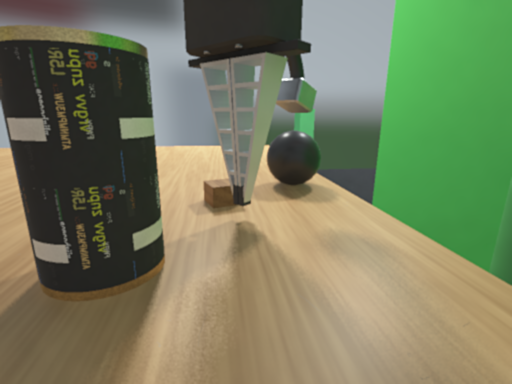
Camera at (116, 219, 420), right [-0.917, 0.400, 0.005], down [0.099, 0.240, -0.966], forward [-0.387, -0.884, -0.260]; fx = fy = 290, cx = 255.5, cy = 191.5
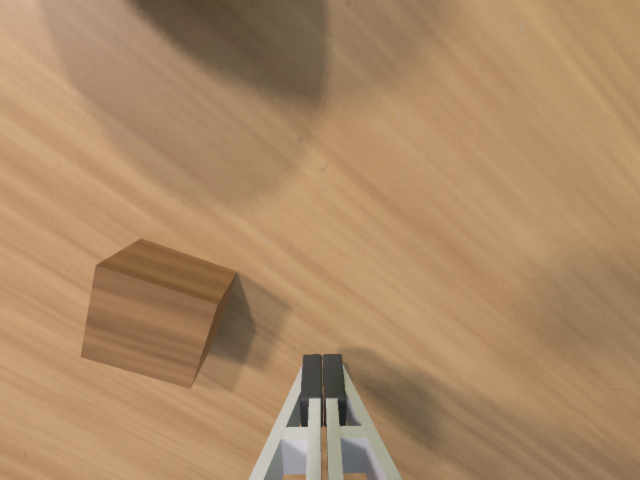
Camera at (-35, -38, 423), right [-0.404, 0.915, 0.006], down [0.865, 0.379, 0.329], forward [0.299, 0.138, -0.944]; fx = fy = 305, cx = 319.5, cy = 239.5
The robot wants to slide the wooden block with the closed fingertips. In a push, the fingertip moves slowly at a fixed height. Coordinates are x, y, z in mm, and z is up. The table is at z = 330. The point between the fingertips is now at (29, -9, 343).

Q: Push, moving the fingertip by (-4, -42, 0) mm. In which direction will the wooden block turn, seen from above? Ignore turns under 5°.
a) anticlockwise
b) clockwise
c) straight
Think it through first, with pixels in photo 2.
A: The push goes from (322, 366) to (199, 312).
In photo 2, it goes mostly left.
The center of mass is at (164, 310). Projected to the push's height, it's at (160, 315).
The push's line passes above the center of mass.
Pushing left, above the center of mass, turns it counterclockwise.
Answer: a
